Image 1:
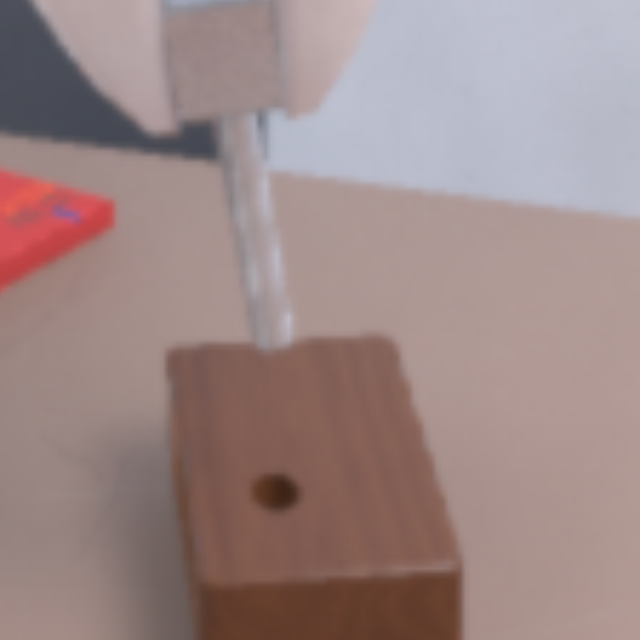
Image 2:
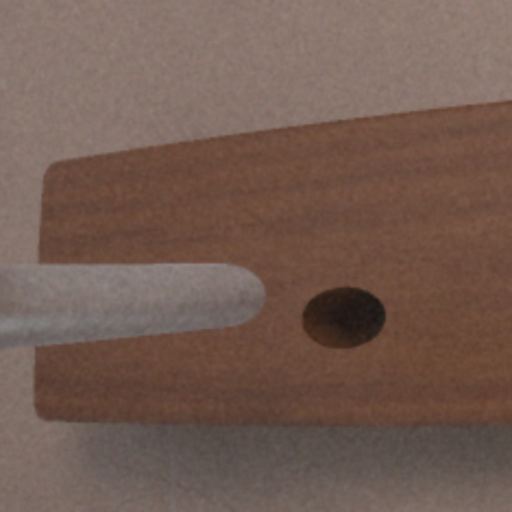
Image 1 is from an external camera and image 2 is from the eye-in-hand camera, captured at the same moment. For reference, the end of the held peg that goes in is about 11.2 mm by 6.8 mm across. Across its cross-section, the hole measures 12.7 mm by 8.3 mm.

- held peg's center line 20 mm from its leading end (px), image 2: (104, 301)
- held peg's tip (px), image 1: (272, 337)
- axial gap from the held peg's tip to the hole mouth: 28.3 mm
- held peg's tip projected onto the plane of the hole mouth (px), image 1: (275, 491)
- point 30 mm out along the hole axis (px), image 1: (272, 329)
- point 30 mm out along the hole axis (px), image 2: (218, 293)
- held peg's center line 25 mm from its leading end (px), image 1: (247, 195)
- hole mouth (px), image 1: (275, 492)
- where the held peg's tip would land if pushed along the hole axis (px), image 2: (340, 318)
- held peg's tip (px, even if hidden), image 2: (224, 295)
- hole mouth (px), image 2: (342, 317)
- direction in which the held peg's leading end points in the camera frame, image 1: [0.11, 0.86, 0.50]
